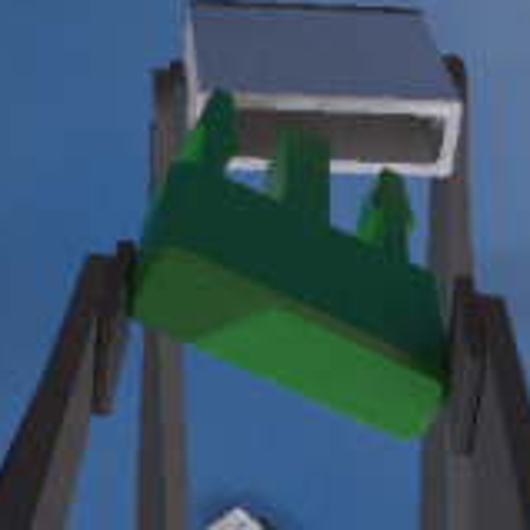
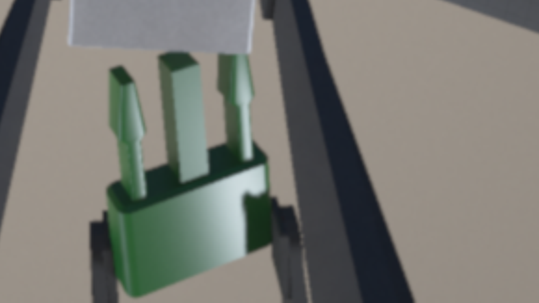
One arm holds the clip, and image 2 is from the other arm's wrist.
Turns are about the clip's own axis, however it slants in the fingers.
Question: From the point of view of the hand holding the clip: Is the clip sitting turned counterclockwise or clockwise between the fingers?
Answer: clockwise
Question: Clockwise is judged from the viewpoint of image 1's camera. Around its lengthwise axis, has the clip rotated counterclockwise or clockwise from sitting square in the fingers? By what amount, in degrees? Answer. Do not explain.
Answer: clockwise, 21°
